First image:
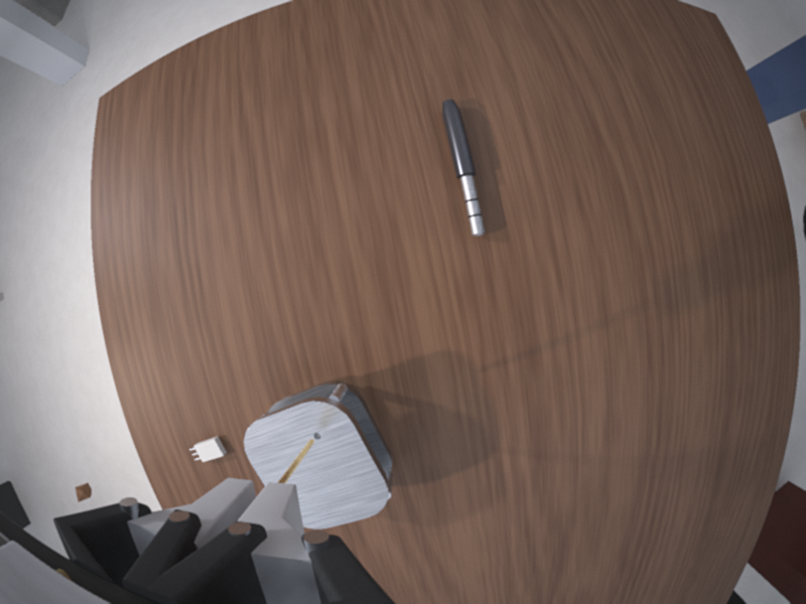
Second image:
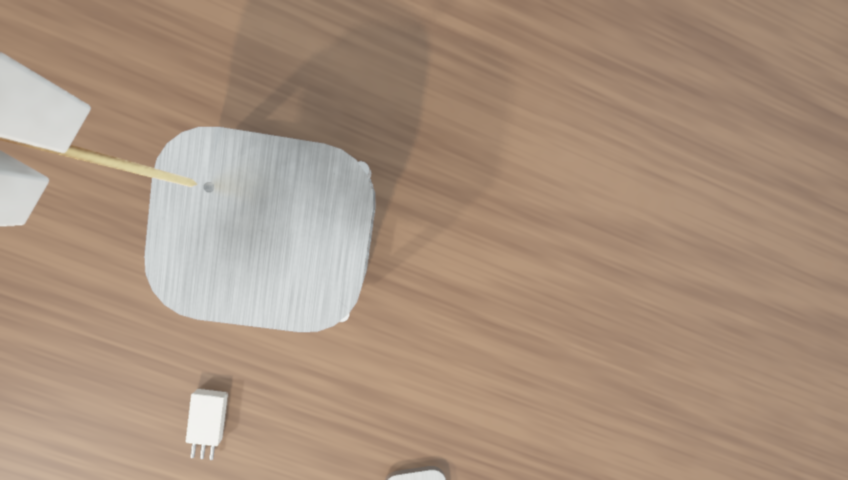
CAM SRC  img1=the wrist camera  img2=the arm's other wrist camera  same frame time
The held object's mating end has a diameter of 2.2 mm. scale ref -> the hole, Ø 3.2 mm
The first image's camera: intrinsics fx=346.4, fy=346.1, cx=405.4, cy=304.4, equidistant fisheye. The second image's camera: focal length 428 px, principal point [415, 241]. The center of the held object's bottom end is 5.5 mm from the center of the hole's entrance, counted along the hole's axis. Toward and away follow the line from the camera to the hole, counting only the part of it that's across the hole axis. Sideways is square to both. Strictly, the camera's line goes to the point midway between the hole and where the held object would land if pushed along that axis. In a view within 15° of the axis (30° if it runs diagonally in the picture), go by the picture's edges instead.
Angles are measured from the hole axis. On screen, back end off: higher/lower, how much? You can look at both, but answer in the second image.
Higher, 5°

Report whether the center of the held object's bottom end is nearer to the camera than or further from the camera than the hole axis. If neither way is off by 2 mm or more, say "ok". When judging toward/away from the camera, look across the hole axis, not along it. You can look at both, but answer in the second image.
ok

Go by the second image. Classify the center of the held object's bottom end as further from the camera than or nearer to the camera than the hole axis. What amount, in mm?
further, 1.0 mm

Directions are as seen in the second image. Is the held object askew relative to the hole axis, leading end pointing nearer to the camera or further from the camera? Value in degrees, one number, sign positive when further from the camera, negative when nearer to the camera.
-4

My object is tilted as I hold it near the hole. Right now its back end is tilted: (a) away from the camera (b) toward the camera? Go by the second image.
a
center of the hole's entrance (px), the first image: [317, 436]
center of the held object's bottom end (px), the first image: [313, 439]
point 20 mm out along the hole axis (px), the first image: [303, 457]
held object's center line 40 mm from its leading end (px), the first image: [284, 479]
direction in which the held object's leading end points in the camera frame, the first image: [-0.02, 0.04, 1.00]
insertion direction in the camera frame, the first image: [0.03, -0.07, 1.00]
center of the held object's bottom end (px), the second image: [197, 184]
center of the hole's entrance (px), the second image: [208, 187]
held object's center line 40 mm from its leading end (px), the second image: [88, 155]
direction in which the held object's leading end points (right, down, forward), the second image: [0.00, 0.00, 1.00]
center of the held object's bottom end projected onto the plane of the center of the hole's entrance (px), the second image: [205, 185]
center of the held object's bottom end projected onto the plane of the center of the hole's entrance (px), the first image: [317, 433]

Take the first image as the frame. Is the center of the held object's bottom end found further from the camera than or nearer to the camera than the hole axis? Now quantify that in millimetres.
nearer, 1.0 mm

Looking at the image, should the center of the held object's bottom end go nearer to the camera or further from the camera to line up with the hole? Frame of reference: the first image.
further
